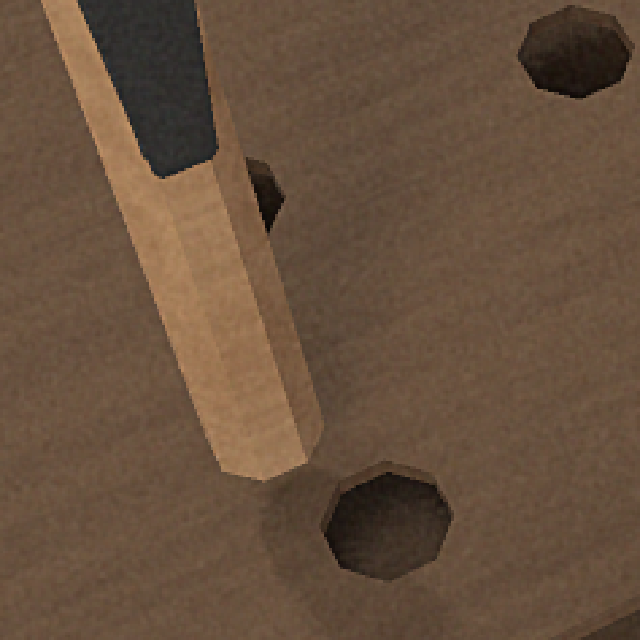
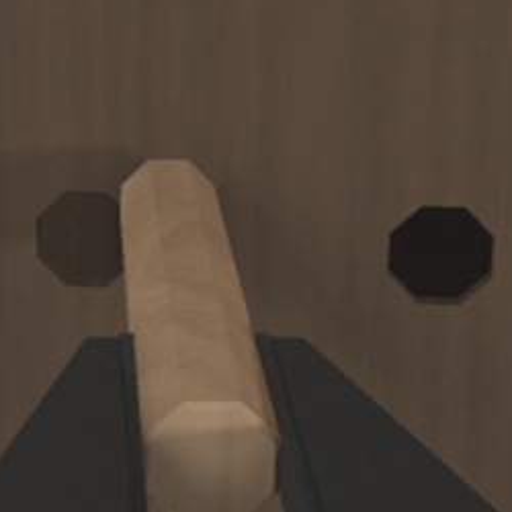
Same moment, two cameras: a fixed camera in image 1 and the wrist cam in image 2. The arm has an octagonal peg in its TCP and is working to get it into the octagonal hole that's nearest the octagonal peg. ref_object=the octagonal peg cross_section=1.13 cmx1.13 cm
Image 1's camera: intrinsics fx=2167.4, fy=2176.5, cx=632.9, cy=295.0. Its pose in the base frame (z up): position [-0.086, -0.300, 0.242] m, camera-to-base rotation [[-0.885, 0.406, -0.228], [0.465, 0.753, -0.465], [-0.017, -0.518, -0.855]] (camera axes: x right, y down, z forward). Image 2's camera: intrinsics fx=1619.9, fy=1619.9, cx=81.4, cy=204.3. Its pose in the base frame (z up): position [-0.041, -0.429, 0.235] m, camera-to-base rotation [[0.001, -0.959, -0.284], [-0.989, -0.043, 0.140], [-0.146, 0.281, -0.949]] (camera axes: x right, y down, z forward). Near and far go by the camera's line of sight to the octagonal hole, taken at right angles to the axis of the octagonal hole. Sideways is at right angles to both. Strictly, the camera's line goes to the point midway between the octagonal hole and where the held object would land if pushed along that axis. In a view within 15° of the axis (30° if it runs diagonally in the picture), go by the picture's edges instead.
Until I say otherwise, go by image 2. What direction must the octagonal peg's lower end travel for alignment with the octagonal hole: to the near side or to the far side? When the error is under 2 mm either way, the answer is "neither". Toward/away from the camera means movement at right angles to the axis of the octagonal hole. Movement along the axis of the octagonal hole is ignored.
far side
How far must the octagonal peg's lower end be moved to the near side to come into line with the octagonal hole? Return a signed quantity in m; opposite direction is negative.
-0.0111
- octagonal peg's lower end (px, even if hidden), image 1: [267, 435]
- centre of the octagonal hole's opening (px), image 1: [386, 520]
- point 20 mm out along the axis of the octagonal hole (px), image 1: [363, 431]
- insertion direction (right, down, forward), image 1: [0.02, 0.52, 0.86]
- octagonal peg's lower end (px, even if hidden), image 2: [167, 202]
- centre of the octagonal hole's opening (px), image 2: [86, 239]
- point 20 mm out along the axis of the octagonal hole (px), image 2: [62, 290]
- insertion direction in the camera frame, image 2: [0.15, -0.28, 0.95]
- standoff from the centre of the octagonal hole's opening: 0.0073 m
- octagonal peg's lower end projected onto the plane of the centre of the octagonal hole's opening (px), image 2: [172, 186]
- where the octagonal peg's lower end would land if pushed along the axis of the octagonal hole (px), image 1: [278, 467]
